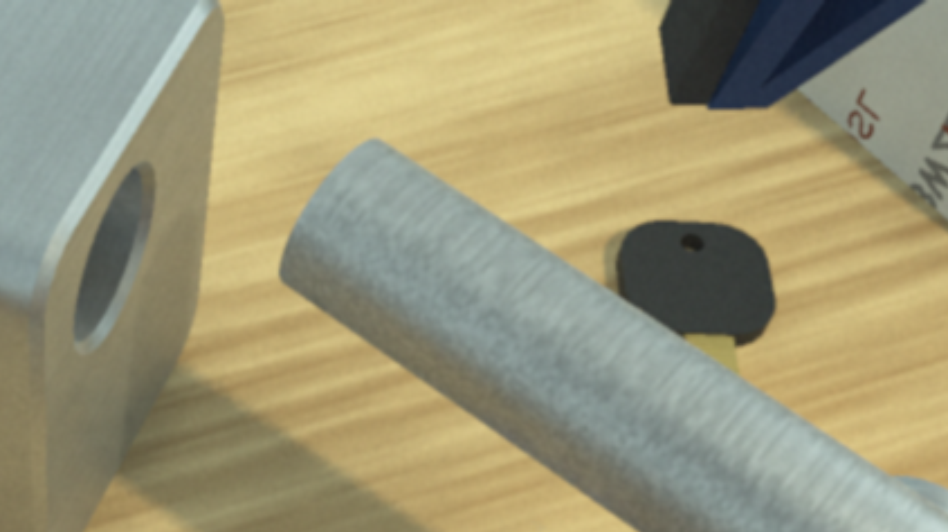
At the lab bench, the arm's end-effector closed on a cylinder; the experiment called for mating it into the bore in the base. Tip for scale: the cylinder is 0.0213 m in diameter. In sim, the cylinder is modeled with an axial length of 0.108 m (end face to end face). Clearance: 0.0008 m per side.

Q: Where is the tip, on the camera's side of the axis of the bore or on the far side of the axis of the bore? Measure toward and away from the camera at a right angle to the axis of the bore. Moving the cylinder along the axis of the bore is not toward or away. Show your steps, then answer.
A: Tip at (332, 212), bore at (115, 259)
Gap along the axis ≈ 22.8 mm
Pushed straight in, it lands at (165, 156)
Its miss has a component of 15.1 px away from the camera
Scale that way ≈ 2.0 px/mm
Offset = 15.1 / 2.0 = 7.6 mm
Answer: Far side
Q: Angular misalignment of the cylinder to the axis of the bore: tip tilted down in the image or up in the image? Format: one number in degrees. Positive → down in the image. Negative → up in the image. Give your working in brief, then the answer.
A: Tip at (332, 212)
50 mm back along its center line: (667, 440)
If it were straight, that would be at (724, 343)
The difference has a component of 110.5 px down in the image
At about 8.61 px/mm, that's 110.5 / 8.61 = 12.8 mm
Its back end leans asin(12.8 / 50) = 15° that way, so its tip points up in the image
Answer: -15
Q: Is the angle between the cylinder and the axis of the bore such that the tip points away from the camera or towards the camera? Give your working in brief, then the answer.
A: If it were straight, the cylinder would be seen about 81° from end-on
It's seen about 73° from end-on
Its back end leans 81 - 73 = 8° towards the camera, so its tip points away from the camera
Answer: Away
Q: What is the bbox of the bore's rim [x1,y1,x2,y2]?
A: [78, 171, 151, 345]
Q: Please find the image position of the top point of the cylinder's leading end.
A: (380, 139)
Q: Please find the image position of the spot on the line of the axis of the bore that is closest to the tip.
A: (284, 318)
